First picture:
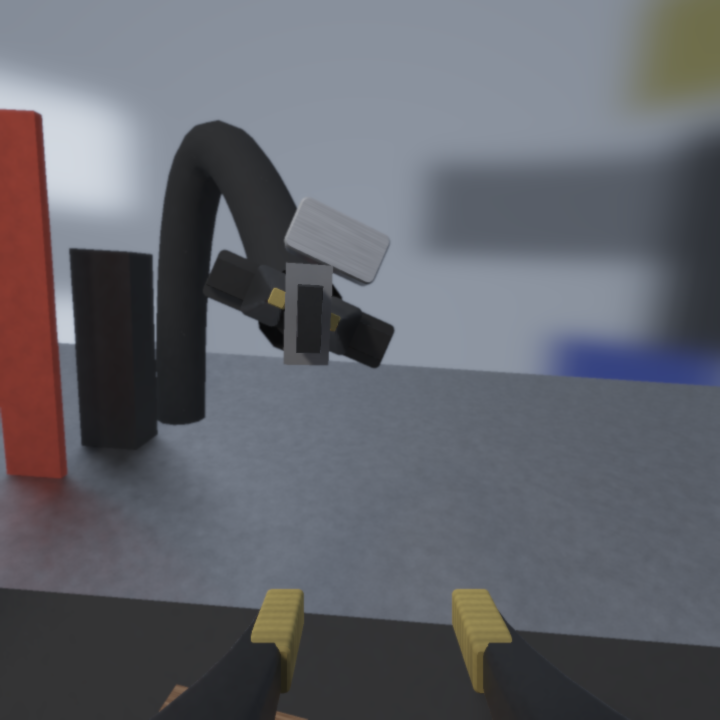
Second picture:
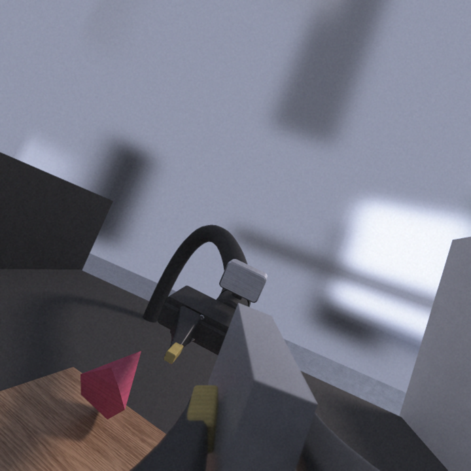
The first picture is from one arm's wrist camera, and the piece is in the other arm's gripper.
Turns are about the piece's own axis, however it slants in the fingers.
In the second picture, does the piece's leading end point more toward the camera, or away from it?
Away
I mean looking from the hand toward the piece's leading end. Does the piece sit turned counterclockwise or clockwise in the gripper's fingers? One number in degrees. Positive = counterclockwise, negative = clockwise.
-21
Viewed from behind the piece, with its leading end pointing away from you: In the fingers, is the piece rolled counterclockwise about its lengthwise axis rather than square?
No
